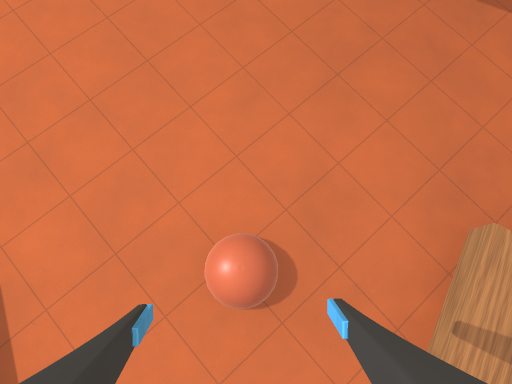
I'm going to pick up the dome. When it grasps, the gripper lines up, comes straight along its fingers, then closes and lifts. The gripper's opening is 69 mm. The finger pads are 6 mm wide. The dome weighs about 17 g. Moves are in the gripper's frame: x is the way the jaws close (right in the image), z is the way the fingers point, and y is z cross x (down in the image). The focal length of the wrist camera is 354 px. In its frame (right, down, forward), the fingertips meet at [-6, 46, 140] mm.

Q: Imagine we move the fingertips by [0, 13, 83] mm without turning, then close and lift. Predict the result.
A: It's held firmly, and lifts cleanly.

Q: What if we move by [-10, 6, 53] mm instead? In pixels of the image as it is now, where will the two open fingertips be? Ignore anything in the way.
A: [158, 283] and [284, 279]

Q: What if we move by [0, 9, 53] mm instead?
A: [177, 288] and [303, 285]
